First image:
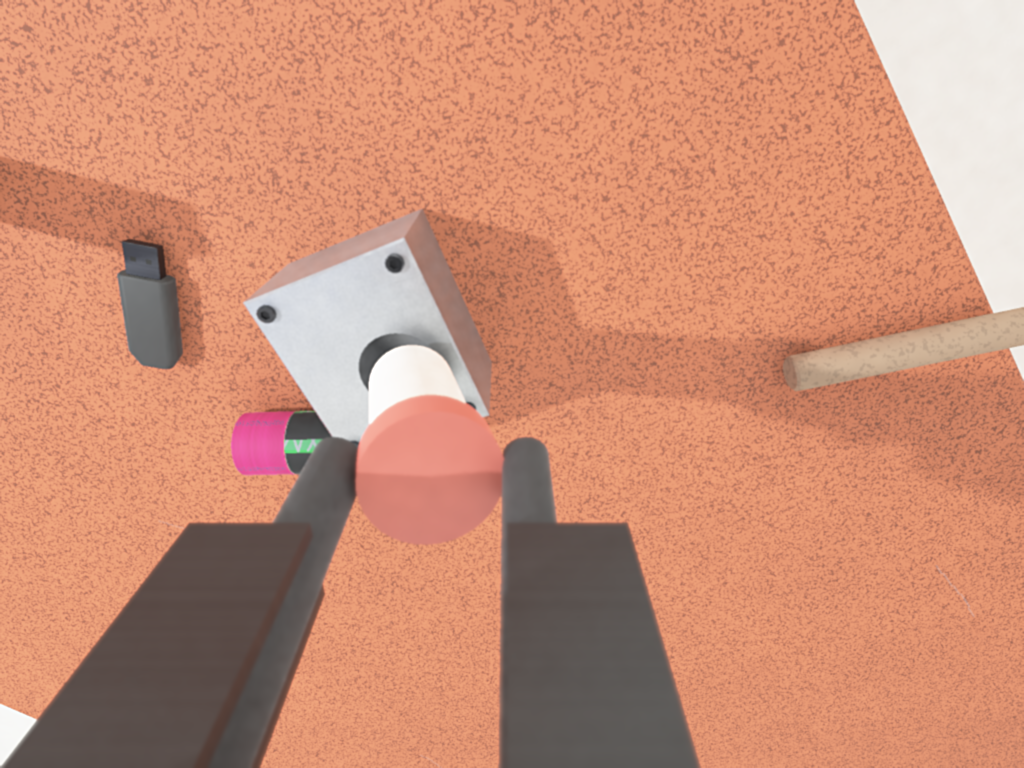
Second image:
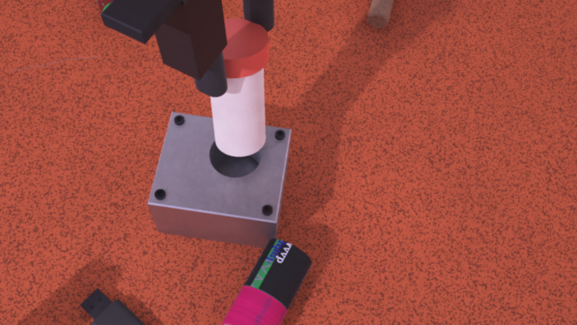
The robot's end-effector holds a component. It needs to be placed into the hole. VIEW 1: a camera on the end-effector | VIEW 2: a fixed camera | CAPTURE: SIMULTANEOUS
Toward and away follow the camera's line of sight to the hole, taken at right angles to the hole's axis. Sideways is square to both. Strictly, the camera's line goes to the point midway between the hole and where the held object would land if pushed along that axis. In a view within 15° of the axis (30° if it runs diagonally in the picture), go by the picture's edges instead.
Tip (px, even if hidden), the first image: (411, 384)
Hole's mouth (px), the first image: (400, 371)
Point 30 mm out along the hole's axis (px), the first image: (382, 422)
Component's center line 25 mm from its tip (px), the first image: (418, 413)
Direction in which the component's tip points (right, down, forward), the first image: [-0.23, -0.32, 0.92]
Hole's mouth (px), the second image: (235, 154)
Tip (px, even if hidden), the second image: (240, 140)
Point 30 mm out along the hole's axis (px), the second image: (233, 124)
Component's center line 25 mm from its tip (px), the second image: (237, 103)
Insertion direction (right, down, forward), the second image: [-0.05, 0.46, 0.89]
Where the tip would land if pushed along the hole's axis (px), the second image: (240, 147)
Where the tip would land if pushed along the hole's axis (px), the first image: (415, 372)

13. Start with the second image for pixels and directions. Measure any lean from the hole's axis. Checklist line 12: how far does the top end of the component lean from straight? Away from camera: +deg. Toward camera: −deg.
17°

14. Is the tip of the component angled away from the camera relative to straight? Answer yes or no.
no

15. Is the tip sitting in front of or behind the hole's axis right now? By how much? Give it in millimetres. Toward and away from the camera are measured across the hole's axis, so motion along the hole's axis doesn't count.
Behind, 3.8 mm

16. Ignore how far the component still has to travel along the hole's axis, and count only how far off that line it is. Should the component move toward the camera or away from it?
toward

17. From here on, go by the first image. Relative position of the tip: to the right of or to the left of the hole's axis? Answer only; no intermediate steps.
Right

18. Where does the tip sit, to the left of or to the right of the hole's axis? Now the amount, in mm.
Right, 4.7 mm
